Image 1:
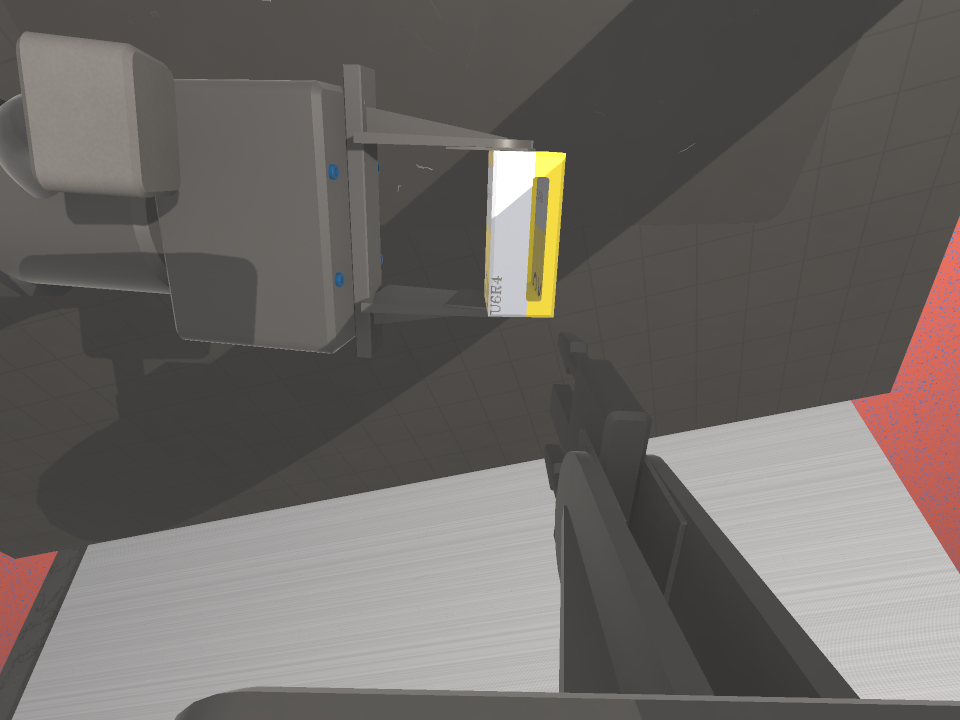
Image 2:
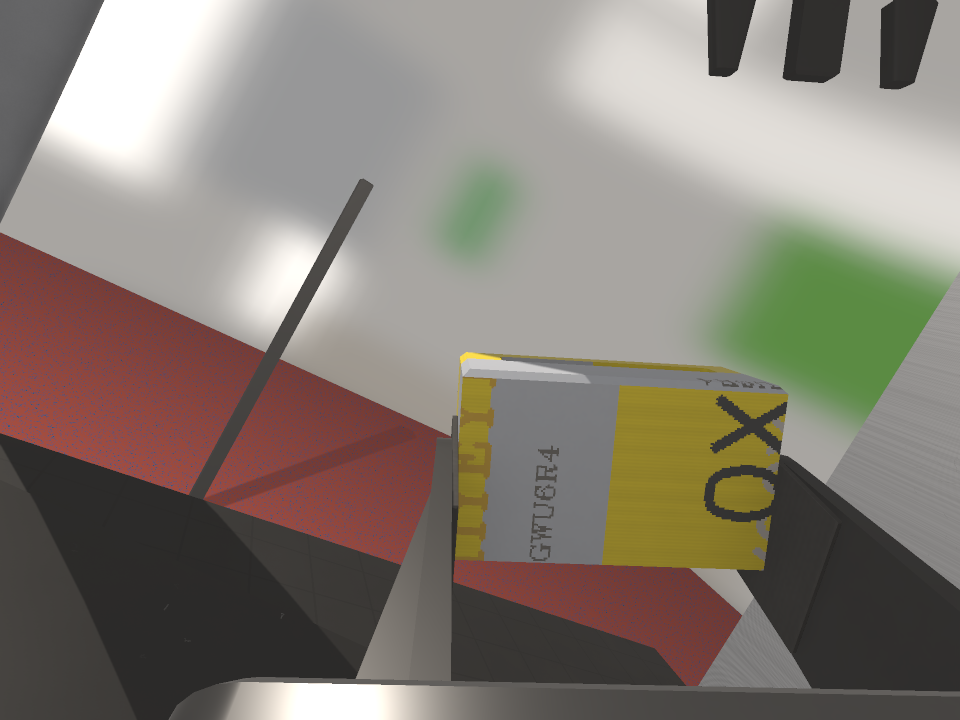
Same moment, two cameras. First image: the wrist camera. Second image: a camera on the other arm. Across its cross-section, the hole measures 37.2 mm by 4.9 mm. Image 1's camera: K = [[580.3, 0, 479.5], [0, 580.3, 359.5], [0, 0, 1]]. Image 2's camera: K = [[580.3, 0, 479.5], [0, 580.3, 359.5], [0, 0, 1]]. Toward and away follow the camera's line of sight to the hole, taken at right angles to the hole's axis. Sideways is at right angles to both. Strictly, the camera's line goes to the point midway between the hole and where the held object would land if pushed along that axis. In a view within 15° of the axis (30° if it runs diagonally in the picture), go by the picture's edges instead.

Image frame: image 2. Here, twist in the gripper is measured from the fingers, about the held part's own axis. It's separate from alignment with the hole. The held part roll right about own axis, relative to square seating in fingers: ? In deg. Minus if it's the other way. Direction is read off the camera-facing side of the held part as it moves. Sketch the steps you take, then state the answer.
Across its leading end, its midline runs from (712, 71) to (907, 85)
Square in the fingers, that would run from (712, 71) to (907, 85)
So it's rolled about 0°
So: 0
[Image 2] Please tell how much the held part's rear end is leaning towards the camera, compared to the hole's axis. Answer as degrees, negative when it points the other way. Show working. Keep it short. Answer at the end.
If it were straight, the held part would be seen about 108° from end-on
It's seen about 107° from end-on
Its rear end leans 108 - 107 = 1° towards the camera, so its leading end points away from the camera
So: 1
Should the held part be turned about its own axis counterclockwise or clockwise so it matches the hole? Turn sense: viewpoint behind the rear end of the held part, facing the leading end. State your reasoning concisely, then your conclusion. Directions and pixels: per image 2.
Across its leading end, its midline runs from (712, 71) to (907, 85)
Matched to the hole, that would run from (713, 69) to (904, 87)
So it's rolled about 3° clockwise
So: Counterclockwise
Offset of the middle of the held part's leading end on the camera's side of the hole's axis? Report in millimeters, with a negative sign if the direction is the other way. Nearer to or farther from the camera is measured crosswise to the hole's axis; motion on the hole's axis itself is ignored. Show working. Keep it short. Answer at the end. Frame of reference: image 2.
Leading end at (810, 78), hole at (607, 364)
Gap along the axis ≈ 49.3 mm
Pushed straight in, it lands at (770, 373)
Its miss has a component of 8.9 px away from the camera
Scale that way ≈ 0.71 px/mm
Offset = 8.9 / 0.71 = 12.5 mm
So: -12.5
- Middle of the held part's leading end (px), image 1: (559, 397)
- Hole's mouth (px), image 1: (537, 241)
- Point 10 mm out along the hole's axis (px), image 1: (541, 247)
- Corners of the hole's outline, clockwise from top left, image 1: (532, 176), (549, 177), (541, 301), (525, 301)
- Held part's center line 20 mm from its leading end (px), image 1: (574, 436)
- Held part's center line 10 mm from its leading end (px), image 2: (819, 13)
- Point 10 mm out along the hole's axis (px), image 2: (613, 306)
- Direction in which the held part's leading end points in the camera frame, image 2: [-0.07, 0.99, 0.14]
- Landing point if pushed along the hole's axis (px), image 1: (533, 334)
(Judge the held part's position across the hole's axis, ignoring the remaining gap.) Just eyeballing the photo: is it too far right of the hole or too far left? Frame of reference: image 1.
It's too far left.
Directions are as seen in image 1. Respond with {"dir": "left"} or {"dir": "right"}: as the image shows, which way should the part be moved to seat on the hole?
{"dir": "right"}
